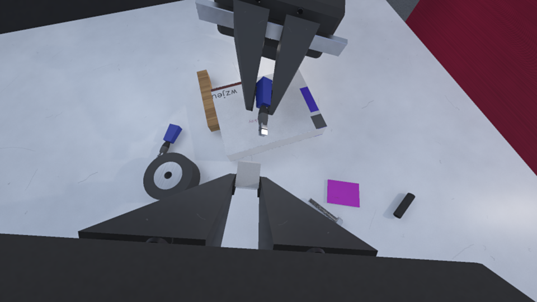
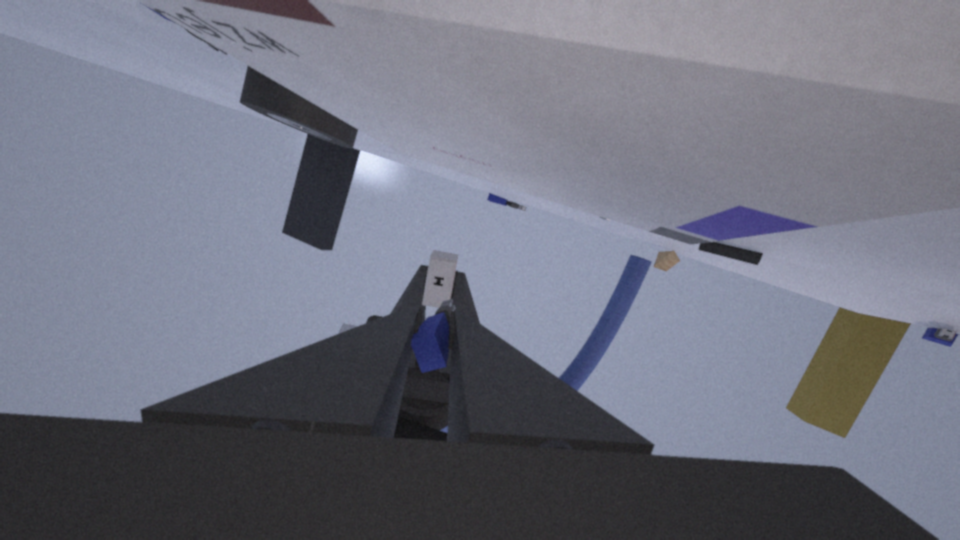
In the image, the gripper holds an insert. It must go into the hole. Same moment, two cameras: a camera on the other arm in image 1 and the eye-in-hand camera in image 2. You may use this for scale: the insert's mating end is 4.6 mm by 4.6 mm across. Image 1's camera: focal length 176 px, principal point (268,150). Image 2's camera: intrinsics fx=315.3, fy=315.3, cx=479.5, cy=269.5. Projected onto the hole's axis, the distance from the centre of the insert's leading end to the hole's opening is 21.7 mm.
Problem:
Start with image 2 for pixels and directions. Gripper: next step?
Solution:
Tilt the insert's back end 5° right, pivoting on its tip. Twist it 28° clockwise, as seen from its back end. Move the insert 7.7 mm left and 1.9 mm closer to the camera. Then guide it straight in.
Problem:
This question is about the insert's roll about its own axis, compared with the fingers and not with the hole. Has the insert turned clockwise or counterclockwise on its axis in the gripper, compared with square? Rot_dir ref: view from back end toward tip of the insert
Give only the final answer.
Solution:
counterclockwise
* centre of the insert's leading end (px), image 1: (262,135)
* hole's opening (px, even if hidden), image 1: (248,164)
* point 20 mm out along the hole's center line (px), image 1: (251,137)
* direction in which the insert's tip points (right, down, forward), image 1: [-0.01, 0.97, -0.25]
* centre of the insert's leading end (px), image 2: (449,304)
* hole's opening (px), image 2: (438,281)
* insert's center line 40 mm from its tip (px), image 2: (430,347)
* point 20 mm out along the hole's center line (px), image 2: (433,294)
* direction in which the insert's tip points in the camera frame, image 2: [0.06, -0.25, 0.97]
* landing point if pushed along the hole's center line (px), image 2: (452,288)
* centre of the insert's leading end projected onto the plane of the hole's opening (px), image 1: (259,165)
